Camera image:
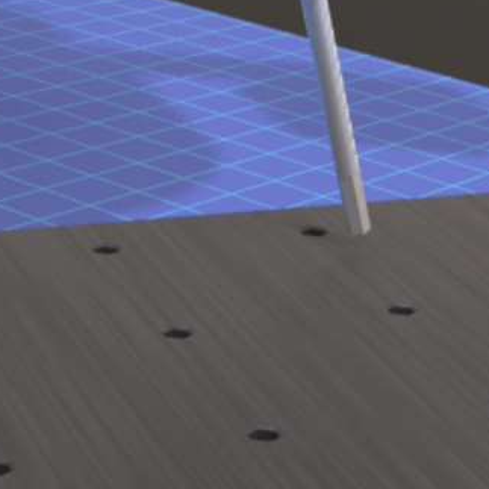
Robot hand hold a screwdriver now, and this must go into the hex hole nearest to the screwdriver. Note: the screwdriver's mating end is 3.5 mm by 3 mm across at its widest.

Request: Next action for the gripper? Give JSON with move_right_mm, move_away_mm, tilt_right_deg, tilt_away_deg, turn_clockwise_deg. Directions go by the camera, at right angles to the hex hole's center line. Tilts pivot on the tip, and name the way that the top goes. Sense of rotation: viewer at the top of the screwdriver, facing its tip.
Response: {"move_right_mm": -6.7, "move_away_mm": 5.9, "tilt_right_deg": 13, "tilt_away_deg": 9, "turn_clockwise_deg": 0}
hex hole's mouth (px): [313, 231]
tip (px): [359, 230]
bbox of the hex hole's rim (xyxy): [301, 227, 326, 235]
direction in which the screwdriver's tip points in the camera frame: [0.14, 0.84, 0.52]
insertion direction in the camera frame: [-0.08, 0.92, 0.37]
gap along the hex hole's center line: 3 mm
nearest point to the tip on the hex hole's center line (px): [314, 215]
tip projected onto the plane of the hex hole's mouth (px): [358, 247]
